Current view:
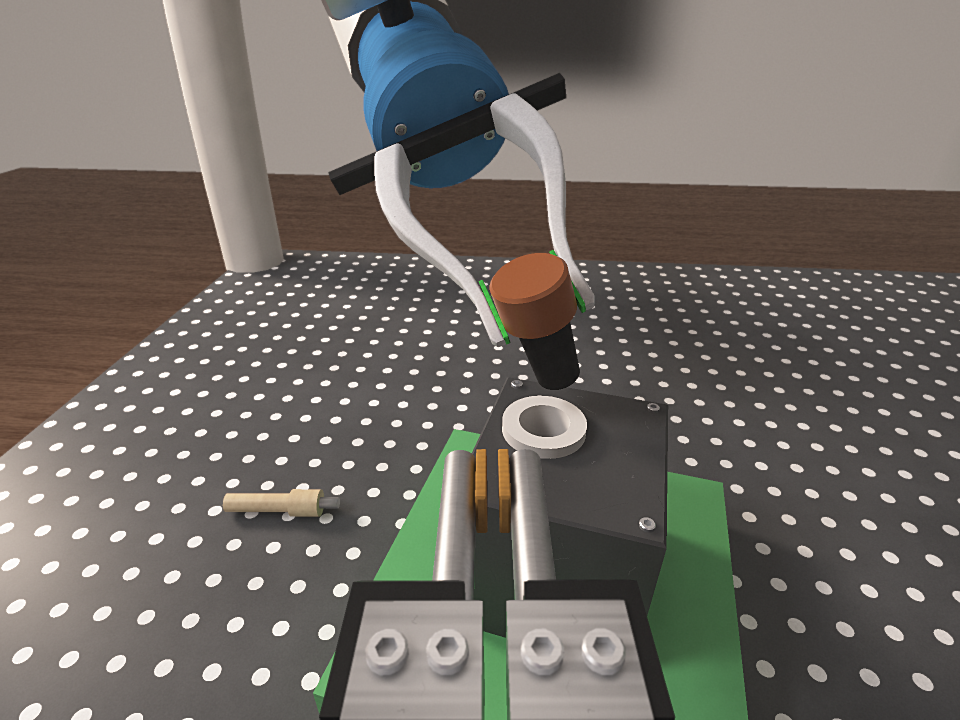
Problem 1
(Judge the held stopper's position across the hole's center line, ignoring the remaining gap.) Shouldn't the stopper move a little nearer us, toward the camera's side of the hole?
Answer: Yes
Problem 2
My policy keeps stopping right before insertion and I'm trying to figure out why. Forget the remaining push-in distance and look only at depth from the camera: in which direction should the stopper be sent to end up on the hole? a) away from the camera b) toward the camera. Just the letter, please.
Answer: b
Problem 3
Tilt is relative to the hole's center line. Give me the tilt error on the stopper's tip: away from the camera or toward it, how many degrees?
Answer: Away from the camera, 13°
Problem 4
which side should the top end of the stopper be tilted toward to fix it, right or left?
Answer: right
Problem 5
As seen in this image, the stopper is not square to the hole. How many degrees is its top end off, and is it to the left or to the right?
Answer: 16 degrees, to the left
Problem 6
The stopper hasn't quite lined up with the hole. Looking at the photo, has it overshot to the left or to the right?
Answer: It has overshot to the right.
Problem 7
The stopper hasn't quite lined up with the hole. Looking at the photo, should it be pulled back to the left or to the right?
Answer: It should be pulled back to the left.
